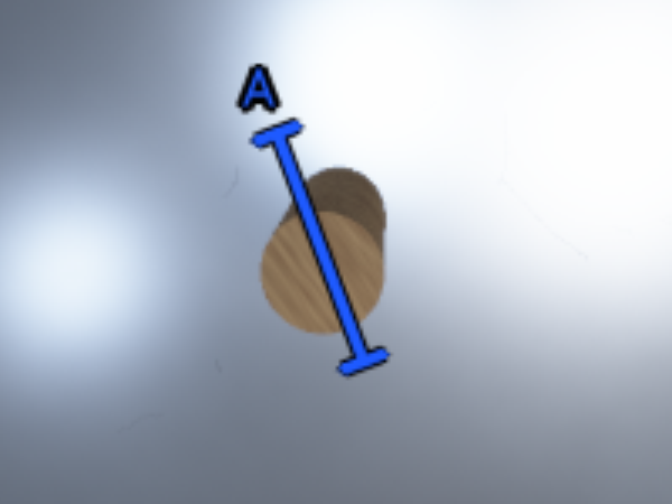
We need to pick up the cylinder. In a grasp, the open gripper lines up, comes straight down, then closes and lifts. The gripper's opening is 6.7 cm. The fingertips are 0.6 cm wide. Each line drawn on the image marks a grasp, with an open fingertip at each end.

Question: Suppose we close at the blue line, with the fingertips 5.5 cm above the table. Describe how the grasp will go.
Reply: It's held firmly, and lifts cleanly.
